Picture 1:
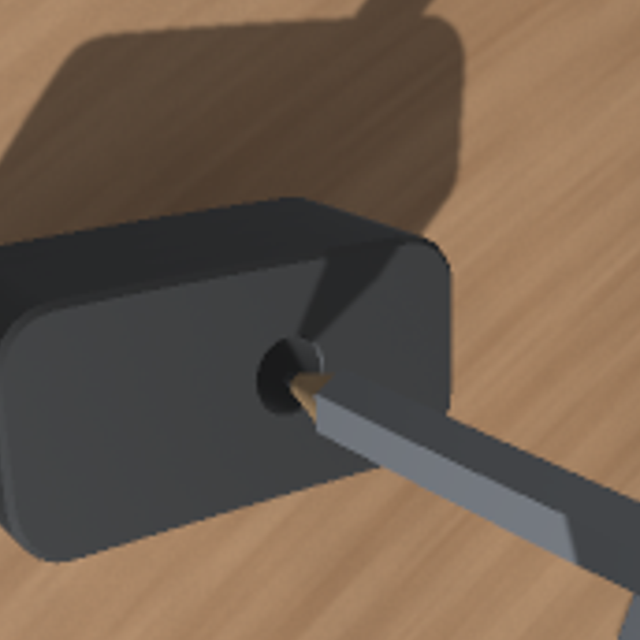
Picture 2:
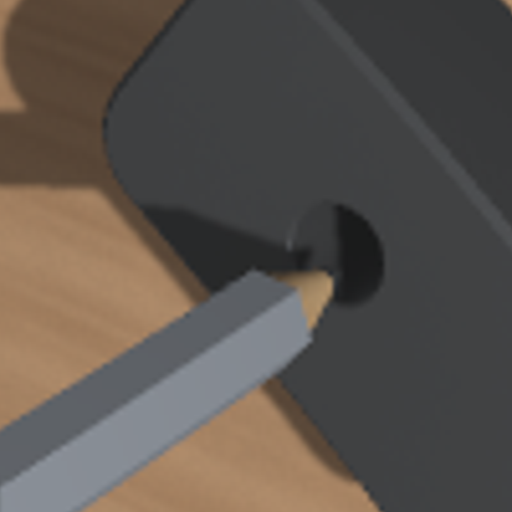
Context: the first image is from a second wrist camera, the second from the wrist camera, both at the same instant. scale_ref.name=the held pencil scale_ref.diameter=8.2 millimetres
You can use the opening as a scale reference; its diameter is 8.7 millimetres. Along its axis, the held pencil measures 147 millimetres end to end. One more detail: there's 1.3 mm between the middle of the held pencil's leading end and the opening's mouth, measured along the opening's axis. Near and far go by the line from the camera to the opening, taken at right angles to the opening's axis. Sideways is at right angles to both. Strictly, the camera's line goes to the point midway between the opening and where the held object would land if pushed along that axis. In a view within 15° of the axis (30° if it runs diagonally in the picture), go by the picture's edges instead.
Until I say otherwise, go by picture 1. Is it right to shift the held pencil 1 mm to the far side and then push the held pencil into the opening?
Yes. It's already straight, so go ahead.
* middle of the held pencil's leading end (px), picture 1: (287, 377)
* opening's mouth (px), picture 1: (290, 375)
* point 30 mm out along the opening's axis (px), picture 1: (437, 448)
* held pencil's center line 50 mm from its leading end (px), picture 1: (563, 511)
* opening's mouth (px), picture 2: (335, 255)
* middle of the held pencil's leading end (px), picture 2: (336, 272)
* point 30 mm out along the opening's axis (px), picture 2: (157, 374)
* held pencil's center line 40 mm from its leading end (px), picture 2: (81, 444)
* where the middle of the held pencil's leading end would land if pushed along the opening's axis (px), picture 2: (343, 268)
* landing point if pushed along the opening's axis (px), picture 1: (281, 375)
